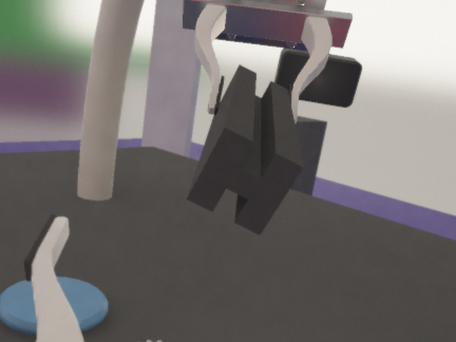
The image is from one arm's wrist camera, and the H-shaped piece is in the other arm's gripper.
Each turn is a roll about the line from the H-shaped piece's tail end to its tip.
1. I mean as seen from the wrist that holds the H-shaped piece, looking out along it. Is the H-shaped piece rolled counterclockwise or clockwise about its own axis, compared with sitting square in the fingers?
Counterclockwise
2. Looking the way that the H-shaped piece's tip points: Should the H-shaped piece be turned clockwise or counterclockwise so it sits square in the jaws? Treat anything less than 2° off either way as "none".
Clockwise
